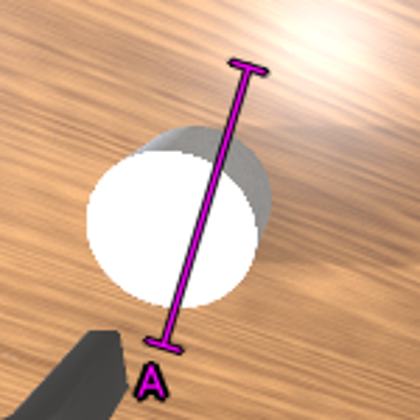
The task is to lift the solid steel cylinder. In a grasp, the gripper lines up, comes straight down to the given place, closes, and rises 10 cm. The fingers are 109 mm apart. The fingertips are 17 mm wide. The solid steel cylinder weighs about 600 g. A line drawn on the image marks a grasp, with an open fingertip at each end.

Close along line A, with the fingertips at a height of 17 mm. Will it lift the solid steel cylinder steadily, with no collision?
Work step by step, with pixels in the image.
Open fingertips: [163, 345] and [248, 67]
Way in: clear.
The fingers overlap it by 18 mm from their tips.
Width at the pads: 52 mm
Once gripped, the pads press on it head-on.
Weight: about 600 g
Center of mass: [187, 212], 5 mm horizontally from the middle of where it's gripped
The pads can hold that.
Answer: Yes
